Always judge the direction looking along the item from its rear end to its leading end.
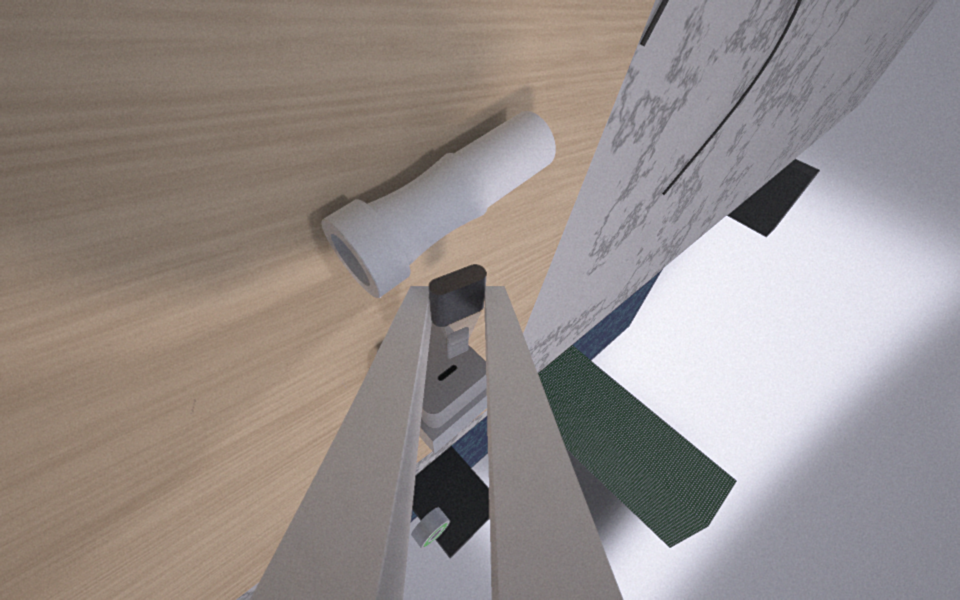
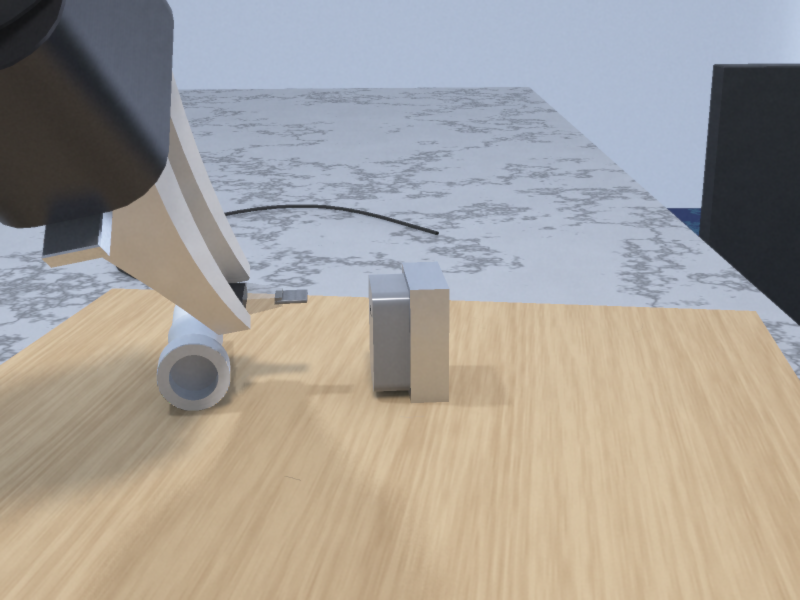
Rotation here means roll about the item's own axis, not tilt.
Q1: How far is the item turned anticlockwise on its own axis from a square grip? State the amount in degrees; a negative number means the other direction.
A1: +30

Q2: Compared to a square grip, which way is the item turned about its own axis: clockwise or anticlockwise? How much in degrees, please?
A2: Anticlockwise, 30°
